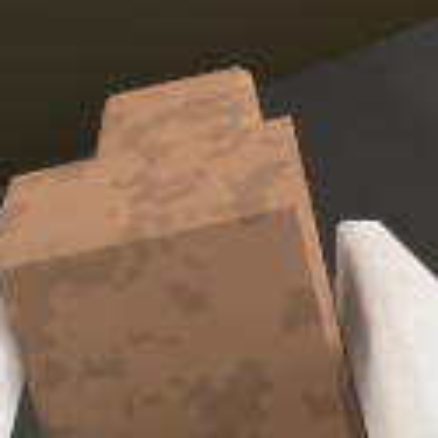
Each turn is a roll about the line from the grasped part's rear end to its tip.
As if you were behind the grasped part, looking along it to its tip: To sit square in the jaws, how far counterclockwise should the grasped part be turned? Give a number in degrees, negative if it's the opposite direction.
-13

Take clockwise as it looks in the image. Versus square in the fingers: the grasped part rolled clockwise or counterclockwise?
Counterclockwise
